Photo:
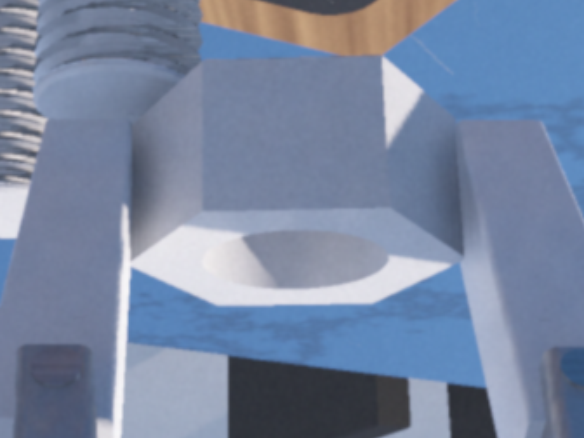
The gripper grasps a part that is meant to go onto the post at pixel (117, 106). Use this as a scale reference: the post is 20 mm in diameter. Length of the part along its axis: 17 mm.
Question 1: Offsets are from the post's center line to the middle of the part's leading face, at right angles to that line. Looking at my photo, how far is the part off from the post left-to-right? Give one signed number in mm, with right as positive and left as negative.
+19.9 mm
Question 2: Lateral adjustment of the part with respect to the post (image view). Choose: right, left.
Left
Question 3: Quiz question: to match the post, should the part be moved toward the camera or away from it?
Toward it
